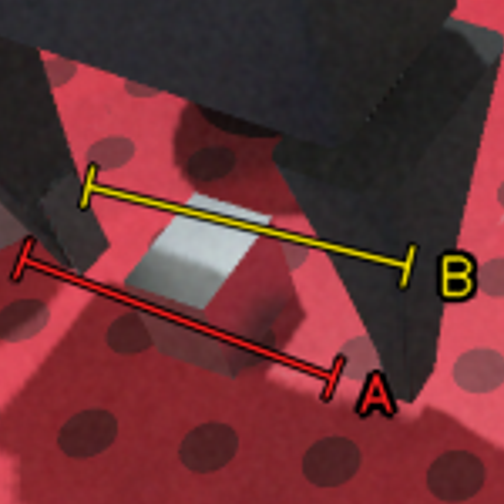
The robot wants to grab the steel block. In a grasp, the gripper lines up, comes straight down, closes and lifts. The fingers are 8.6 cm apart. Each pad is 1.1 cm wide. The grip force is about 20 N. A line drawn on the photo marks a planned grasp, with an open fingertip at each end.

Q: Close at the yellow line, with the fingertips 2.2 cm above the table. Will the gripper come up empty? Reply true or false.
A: false
